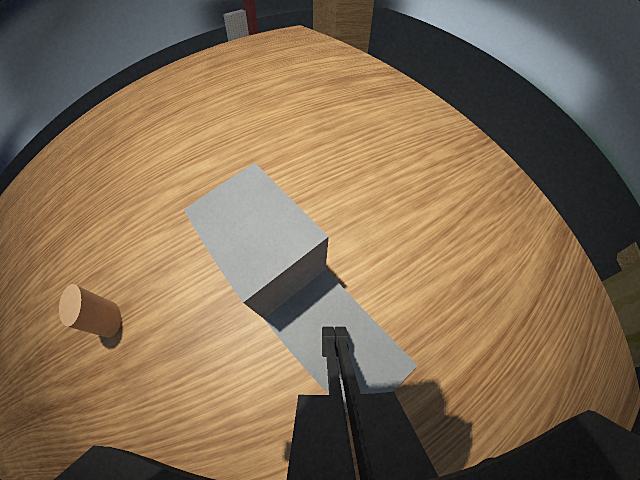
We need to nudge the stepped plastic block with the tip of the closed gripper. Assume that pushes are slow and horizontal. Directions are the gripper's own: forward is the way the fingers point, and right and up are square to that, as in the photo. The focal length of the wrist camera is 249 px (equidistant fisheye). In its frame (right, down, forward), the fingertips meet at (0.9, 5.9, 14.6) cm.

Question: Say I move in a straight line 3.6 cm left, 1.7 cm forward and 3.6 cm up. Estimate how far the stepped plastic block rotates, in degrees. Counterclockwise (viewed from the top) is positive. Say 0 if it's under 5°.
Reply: 0

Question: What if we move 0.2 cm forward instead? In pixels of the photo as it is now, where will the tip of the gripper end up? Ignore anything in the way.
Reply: (333, 334)

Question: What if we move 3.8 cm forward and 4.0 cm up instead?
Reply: (332, 267)

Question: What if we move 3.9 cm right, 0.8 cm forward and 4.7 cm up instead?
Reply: (394, 260)
